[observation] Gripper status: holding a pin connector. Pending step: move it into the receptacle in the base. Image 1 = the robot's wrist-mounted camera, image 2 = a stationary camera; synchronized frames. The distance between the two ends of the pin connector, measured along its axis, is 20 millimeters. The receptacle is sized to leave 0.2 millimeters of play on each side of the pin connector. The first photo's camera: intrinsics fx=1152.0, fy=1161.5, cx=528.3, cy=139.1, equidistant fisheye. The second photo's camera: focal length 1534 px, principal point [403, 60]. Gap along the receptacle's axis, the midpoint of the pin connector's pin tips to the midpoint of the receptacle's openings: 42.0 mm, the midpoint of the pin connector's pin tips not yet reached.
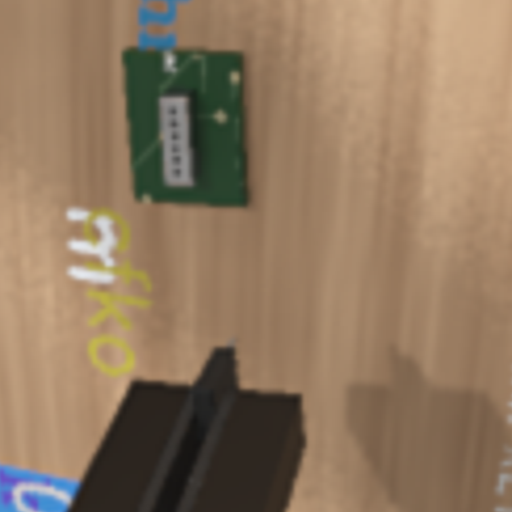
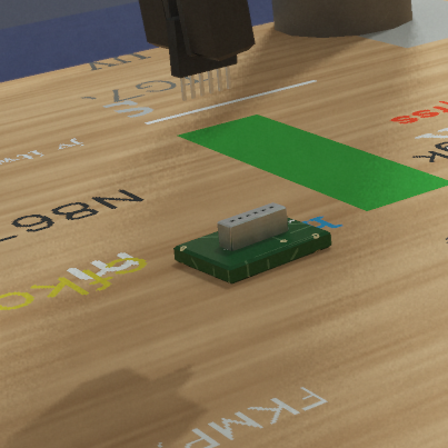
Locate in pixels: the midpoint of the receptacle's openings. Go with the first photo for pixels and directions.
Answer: [175, 142]
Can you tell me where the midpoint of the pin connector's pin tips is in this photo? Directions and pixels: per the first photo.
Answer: [237, 370]
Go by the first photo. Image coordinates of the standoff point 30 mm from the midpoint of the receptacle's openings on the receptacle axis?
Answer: [122, 201]
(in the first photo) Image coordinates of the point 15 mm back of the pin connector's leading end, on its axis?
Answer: [214, 417]
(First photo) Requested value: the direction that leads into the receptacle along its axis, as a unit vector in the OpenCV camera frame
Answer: [0.03, -0.34, 0.94]
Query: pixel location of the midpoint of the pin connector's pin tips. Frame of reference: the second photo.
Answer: [207, 94]
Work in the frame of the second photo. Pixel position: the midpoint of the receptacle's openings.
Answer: [251, 213]
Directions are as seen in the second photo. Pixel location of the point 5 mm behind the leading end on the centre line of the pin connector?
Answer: [205, 73]
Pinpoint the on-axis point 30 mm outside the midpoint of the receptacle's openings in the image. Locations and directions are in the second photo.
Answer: [240, 103]
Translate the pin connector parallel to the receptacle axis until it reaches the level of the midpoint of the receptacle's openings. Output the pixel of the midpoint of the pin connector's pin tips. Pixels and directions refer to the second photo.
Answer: [225, 262]
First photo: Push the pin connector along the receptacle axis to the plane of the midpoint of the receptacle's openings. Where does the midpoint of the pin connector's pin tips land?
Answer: [290, 264]
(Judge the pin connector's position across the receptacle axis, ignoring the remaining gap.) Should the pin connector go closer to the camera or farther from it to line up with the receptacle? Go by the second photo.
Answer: Farther
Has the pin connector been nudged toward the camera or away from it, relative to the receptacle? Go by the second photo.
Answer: Toward it
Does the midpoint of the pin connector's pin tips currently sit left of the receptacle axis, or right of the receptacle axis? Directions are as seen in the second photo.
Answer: Left
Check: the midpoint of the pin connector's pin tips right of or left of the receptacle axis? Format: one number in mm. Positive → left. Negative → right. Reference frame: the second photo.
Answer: 7.9
